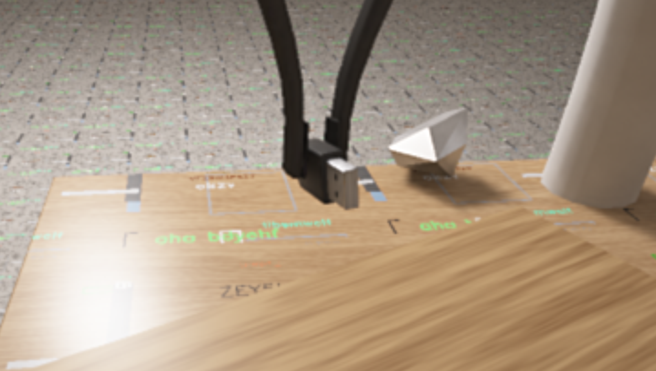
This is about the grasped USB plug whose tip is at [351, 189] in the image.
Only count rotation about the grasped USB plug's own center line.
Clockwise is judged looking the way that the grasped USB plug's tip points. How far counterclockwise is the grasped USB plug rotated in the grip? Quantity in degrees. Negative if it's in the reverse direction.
-8
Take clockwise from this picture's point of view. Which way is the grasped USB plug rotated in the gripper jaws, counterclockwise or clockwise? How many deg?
counterclockwise, 8 deg
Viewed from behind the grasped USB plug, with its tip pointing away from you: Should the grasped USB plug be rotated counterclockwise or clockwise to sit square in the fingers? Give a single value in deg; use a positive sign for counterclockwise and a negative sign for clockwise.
+8
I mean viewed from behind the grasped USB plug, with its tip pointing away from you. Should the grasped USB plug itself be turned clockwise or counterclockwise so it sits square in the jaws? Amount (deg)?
counterclockwise, 8 deg
